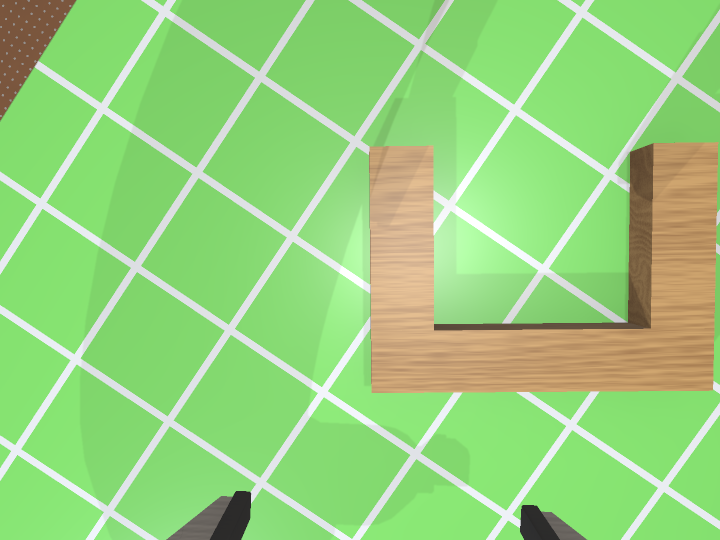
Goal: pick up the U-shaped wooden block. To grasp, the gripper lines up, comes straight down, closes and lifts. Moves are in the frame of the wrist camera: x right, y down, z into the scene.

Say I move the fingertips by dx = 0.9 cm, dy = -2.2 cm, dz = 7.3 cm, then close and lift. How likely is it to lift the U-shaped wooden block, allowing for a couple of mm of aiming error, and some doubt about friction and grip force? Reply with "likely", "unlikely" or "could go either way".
unlikely

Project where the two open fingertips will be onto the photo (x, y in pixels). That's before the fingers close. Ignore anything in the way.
(307, 377) and (484, 386)
